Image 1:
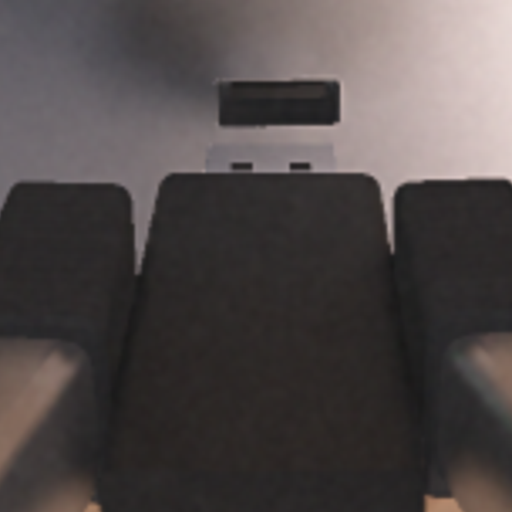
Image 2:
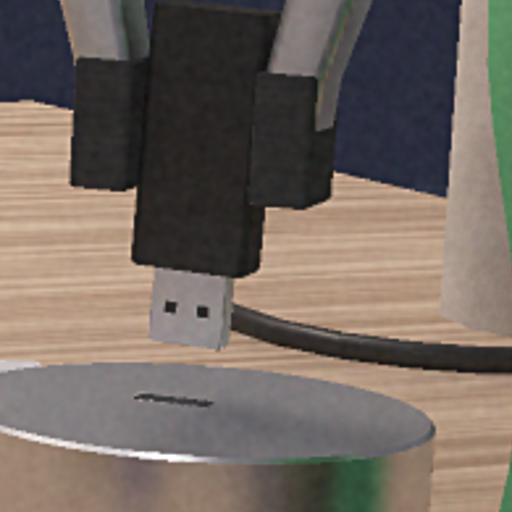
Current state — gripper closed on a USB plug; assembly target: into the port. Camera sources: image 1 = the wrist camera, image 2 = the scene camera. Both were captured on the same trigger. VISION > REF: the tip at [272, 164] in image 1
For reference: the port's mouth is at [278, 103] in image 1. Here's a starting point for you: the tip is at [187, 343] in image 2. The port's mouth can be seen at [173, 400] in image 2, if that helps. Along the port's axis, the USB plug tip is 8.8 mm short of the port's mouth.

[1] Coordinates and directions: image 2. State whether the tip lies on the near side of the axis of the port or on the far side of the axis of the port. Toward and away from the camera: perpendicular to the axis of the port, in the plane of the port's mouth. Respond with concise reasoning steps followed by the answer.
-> Image 2: tip at [187, 343], port at [173, 400]
Image 1: tip at [272, 164], port at [278, 103]
Let g be the gap along the axis, d the offset away from image 2's camera, and s the offset to the right in image 2
s ≈ 1.7 mm
In image 2 it looks 9.1 mm out along the axis: 0.98 g + 0.19 d = 9.1
In image 1 it looks 5.8 mm out along the axis: 0.37 g + 0.9 d + 0.25 s = 5.8
Solving: g = 8.8 mm, d = 2.3 mm
Answer: far side
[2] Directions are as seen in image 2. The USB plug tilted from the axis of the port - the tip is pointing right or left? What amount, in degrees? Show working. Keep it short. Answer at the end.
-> Tip at [187, 343]
50 mm back along its center line: [217, 24]
If it were straight, that would be at [208, 24]
The difference has a component of 8.9 px right
At about 6.54 px/mm, that's 8.9 / 6.54 = 1.4 mm
Its rear end leans asin(1.4 / 50) = 2° that way, so its tip points left
Answer: left, 2°
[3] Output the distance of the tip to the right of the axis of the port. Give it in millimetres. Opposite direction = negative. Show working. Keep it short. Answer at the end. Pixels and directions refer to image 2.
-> Tip at [187, 343], port at [173, 400]
Gap along the axis ≈ 8.8 mm
Pushed straight in, it lands at [184, 398]
Its miss has a component of 10.6 px right
Scale that way ≈ 6.42 px/mm
Offset = 10.6 / 6.42 = 1.7 mm
Answer: 1.7
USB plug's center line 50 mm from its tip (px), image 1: [263, 503]
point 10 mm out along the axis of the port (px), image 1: [280, 142]
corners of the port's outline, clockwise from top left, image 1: [216, 81], [339, 79], [340, 124], [218, 126]
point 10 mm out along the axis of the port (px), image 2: [177, 337]
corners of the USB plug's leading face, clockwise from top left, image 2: [147, 340], [156, 335], [228, 346], [220, 350]
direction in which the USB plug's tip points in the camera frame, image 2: [-0.07, 0.98, 0.21]
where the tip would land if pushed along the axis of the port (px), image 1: [270, 129]
